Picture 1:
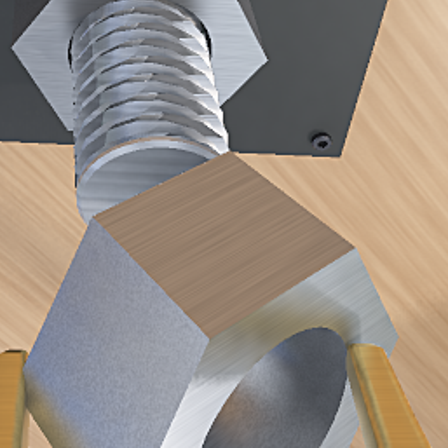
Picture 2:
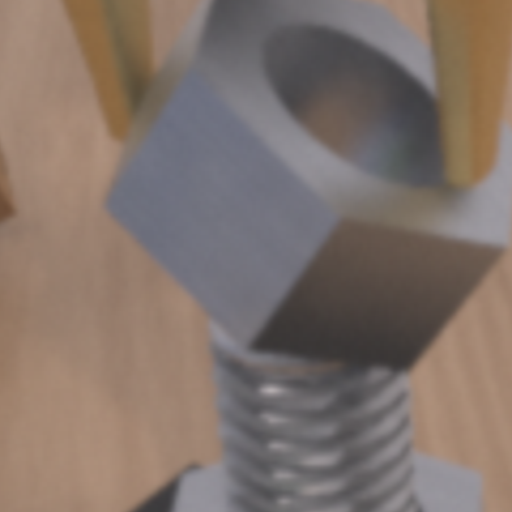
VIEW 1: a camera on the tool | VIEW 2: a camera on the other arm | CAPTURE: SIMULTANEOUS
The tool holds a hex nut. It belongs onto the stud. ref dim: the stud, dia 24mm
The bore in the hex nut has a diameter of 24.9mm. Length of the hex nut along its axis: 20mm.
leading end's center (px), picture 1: (158, 303)
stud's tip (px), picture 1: (157, 201)
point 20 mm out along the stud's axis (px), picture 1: (174, 343)
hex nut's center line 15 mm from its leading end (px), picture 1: (239, 391)
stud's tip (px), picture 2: (307, 312)
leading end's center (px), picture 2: (271, 236)
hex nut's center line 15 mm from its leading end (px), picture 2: (338, 140)
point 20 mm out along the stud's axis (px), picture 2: (294, 155)
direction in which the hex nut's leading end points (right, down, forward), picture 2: [-0.49, 0.62, 0.61]
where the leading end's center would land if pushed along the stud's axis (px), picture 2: (279, 328)
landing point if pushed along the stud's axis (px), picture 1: (149, 223)

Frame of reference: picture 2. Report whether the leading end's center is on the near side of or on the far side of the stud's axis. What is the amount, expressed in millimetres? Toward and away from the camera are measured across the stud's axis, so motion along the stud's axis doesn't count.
3.3 mm to the near side

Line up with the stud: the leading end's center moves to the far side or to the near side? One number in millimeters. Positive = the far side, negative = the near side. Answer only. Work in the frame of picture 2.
3.3

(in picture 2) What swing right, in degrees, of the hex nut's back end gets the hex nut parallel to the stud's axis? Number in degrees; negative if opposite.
-33

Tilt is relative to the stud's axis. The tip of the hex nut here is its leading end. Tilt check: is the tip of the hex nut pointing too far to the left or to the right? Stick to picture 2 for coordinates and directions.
left

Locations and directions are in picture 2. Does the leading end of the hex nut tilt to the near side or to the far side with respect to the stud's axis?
far side
